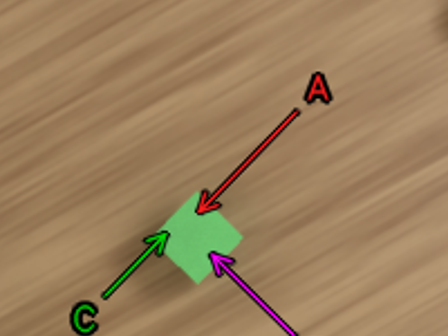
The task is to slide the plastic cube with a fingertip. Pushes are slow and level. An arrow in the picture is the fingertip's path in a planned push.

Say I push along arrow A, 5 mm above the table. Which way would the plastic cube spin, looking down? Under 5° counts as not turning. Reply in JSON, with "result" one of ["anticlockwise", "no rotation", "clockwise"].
{"result": "anticlockwise"}
